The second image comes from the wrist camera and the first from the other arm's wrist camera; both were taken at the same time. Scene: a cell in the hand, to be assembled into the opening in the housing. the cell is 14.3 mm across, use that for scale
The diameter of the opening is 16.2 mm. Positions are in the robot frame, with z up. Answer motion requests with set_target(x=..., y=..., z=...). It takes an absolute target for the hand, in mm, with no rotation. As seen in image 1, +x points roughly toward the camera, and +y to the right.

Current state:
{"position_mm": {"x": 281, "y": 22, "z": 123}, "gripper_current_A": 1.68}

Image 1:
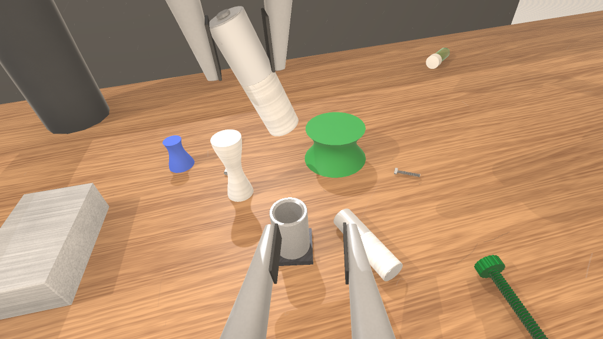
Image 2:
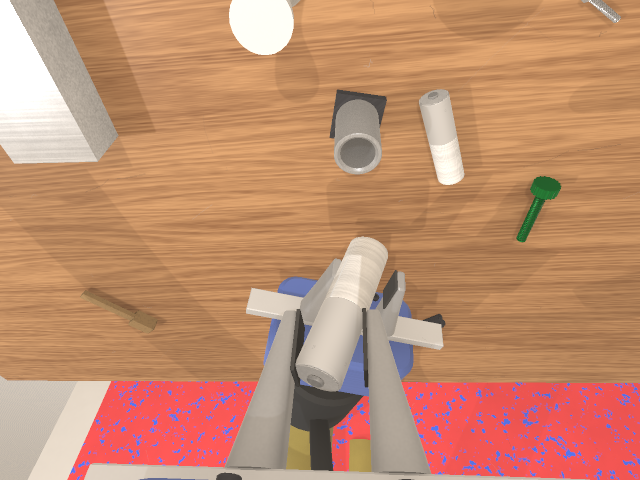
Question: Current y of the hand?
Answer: 22
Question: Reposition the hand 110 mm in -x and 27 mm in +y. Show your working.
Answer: Now at {"x": 281, "y": 22, "z": 123}
Move by {"x": -110, "y": 27, "z": 0}
x: 281 - 110 = 171
y: 22 + 27 = 49
z: 123 + 0 = 123
Answer: set_target(x=171, y=49, z=123)
